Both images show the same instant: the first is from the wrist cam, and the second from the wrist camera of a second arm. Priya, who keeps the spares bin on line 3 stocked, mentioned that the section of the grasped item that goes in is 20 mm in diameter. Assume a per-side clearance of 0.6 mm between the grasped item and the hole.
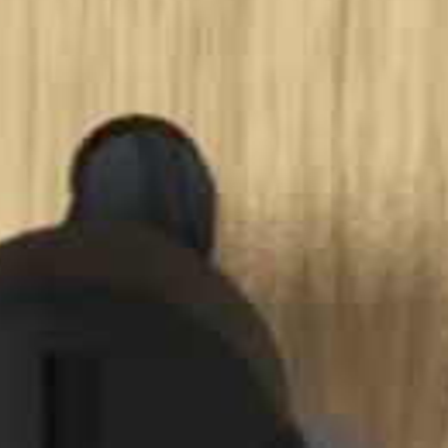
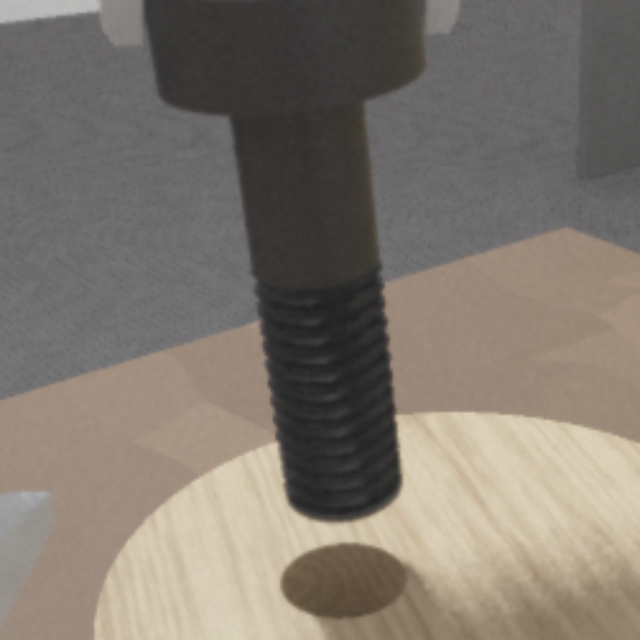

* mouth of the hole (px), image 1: [138, 181]
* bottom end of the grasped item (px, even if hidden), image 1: [147, 196]
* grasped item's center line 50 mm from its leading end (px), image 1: [113, 330]
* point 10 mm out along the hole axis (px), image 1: [138, 200]
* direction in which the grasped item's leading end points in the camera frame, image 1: [0.12, -0.26, 0.96]
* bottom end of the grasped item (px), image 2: [344, 490]
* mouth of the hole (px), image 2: [344, 579]
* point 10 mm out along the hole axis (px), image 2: [342, 527]
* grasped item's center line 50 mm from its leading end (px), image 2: [309, 204]
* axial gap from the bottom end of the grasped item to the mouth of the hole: 15.5 mm
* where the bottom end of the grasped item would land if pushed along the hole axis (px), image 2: [347, 570]
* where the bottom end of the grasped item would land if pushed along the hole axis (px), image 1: [146, 168]

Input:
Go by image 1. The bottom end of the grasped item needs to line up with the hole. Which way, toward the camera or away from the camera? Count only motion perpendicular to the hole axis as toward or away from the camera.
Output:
away

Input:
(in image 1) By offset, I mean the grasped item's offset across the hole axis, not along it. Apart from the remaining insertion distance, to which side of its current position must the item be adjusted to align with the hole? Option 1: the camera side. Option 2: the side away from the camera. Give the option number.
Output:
2

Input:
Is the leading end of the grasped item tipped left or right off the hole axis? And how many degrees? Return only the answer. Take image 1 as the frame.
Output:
right, 5°

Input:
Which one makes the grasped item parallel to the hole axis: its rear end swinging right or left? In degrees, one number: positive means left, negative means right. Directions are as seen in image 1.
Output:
-5

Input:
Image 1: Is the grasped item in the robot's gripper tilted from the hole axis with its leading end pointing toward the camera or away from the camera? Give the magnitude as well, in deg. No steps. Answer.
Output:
toward, 1°

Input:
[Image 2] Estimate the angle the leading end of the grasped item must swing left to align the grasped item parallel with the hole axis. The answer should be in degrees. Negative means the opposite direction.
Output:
4
